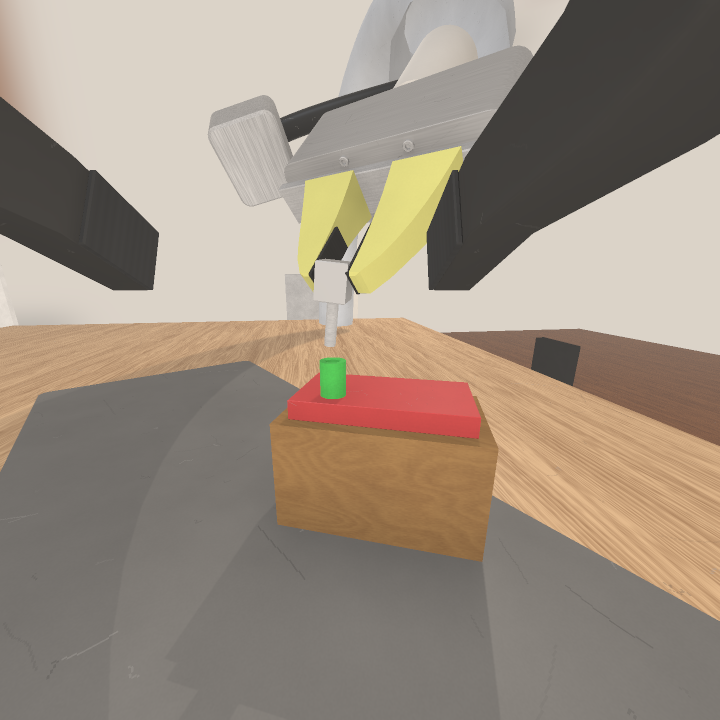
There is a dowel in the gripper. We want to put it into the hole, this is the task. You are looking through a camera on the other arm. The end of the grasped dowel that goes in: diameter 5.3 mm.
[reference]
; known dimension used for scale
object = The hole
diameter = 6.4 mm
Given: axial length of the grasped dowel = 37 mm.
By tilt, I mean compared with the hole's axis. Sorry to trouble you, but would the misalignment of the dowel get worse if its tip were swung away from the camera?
Yes
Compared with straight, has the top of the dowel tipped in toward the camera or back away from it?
It has tipped 7 degrees in toward the camera.
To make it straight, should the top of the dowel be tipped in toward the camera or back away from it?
It should be tipped 7 degrees back away from the camera.
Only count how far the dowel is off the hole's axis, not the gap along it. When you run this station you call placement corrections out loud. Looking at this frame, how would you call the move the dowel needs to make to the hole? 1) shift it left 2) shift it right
2
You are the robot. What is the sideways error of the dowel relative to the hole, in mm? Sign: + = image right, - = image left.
-1.2 mm
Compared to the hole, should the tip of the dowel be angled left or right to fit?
Right.
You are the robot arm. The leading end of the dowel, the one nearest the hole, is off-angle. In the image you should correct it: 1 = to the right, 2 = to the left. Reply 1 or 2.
1
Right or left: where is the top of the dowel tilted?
right
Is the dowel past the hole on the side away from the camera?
Yes
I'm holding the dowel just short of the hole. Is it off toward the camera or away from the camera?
It's off away from the camera.
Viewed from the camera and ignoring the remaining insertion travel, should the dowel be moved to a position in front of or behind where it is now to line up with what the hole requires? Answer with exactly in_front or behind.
in_front
